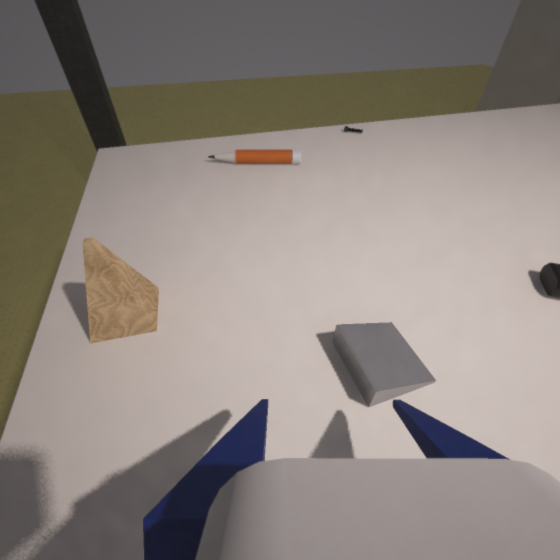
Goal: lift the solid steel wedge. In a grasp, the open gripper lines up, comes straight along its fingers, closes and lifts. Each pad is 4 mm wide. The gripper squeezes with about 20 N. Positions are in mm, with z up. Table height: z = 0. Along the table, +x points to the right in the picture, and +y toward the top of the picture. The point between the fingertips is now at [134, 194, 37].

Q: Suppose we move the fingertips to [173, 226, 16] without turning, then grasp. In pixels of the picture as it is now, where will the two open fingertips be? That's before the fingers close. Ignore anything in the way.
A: [333, 365] and [433, 366]

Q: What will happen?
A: It slips out of the fingers as they lift.

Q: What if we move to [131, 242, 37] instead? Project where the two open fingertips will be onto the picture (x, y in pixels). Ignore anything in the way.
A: [265, 324] and [366, 325]

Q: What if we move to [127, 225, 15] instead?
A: [258, 367] and [357, 368]

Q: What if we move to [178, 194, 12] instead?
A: [348, 421] and [459, 422]

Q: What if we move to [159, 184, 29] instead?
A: [318, 428] and [443, 428]

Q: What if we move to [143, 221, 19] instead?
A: [284, 370] and [387, 370]

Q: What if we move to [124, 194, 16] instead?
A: [251, 418] and [364, 419]
